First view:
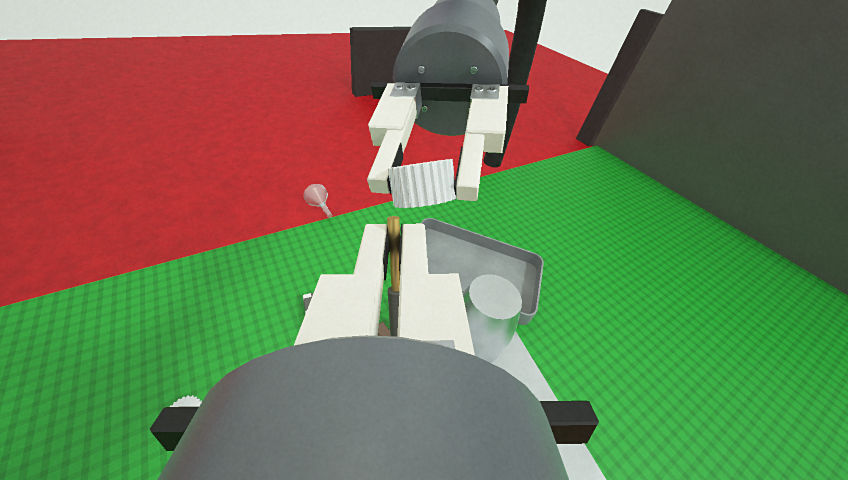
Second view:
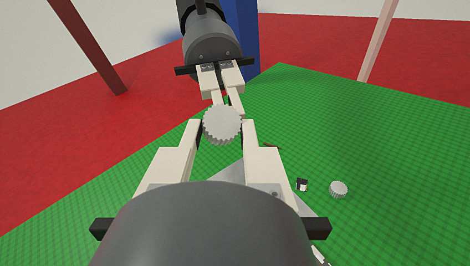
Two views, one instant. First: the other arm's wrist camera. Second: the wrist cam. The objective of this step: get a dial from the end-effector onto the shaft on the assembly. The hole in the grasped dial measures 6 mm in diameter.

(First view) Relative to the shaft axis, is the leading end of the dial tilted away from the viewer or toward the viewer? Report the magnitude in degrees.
5 degrees toward
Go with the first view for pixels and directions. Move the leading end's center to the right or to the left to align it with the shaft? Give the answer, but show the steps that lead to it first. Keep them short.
Leading end at (425, 201), shaft at (393, 217)
Gap along the axis ≈ 2.5 mm
Pushed straight on, it lands at (425, 206)
Its miss has a component of 32.3 px to the right
Scale that way ≈ 2.02 px/mm
Offset = 32.3 / 2.02 = 16.0 mm
Final answer: Left
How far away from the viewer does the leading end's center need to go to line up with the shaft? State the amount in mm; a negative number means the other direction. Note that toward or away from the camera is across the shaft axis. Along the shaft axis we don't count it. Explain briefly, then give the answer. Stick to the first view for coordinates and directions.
The first view: leading end at (425, 201), shaft at (393, 217)
The second view: leading end at (219, 128), shaft at (230, 108)
Let g be the gap along the axis, d the offset away from the first view's camera, and s the offset to the right in the first view
s ≈ 16.0 mm
In the first view it looks 7.6 mm out along the axis: 0.96 g + 0.26 d - 0.01 s = 7.6
In the second view it looks -20.3 mm out along the axis: 0.5 g - 0.81 d - 0.31 s = -20.3
Solving: g = 2.5 mm, d = 20.5 mm
Final answer: -20.5
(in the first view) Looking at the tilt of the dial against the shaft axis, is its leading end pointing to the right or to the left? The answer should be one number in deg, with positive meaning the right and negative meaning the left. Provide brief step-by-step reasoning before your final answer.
Leading end at (425, 201)
10 mm back along its center line: (422, 182)
If it were straight, that would be at (424, 182)
The difference has a component of 2.1 px to the left
At about 1.94 px/mm, that's 2.1 / 1.94 = 1.1 mm
Its rear end leans asin(1.1 / 10) = 6° that way, so its leading end points to the right
Final answer: 6
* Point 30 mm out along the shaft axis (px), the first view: (389, 151)
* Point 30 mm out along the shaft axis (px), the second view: (233, 90)
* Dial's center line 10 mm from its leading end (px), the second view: (221, 125)
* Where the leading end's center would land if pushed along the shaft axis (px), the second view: (219, 129)
